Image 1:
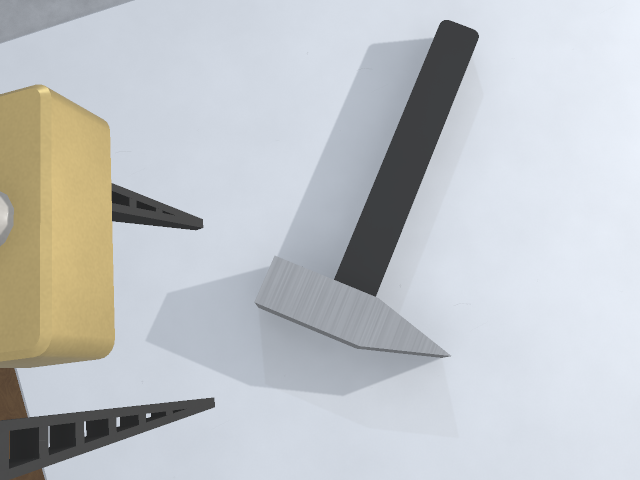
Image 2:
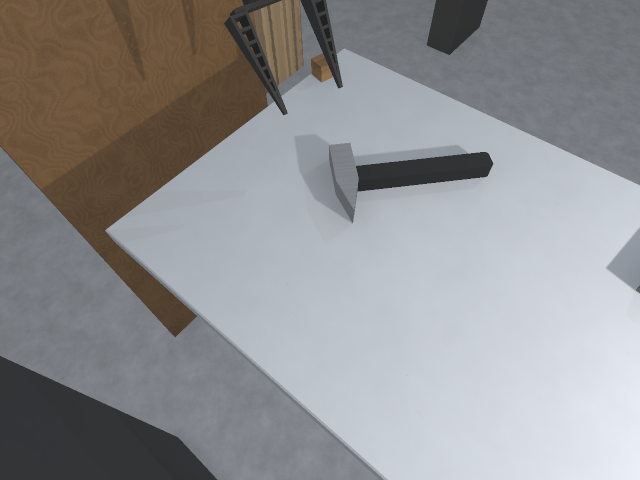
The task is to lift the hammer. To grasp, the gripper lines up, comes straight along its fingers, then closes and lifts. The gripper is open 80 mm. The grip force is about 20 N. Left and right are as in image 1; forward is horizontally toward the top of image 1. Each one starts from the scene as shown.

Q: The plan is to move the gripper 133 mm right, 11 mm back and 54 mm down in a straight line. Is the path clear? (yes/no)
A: yes

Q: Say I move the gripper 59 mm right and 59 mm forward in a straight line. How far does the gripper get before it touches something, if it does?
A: All the way
